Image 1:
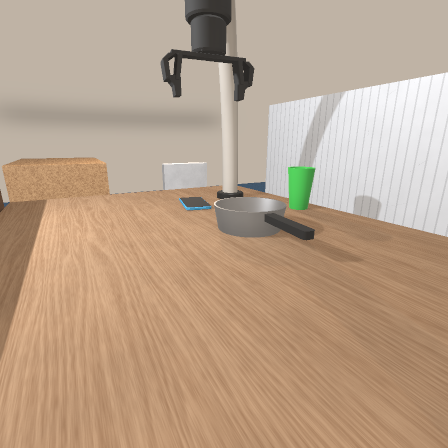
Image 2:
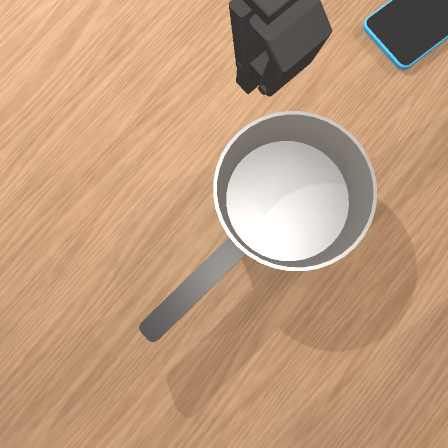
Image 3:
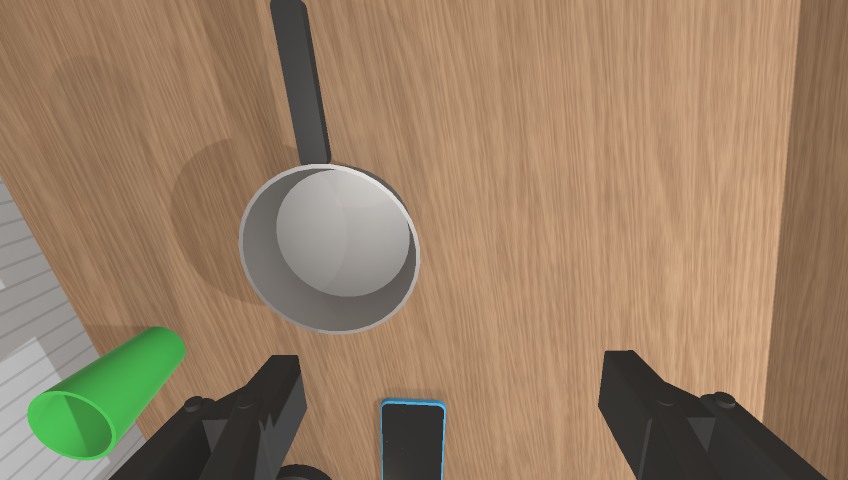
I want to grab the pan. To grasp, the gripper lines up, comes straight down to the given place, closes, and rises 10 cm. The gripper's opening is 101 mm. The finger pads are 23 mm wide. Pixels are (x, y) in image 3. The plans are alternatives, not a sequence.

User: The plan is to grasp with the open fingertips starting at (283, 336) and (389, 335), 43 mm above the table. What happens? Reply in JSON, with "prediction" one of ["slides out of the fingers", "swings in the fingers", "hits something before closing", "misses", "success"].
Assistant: {"prediction": "slides out of the fingers"}

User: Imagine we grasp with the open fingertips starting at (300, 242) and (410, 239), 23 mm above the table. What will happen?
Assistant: A finger hits the pan on the way in.

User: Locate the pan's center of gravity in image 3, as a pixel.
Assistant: (337, 234)
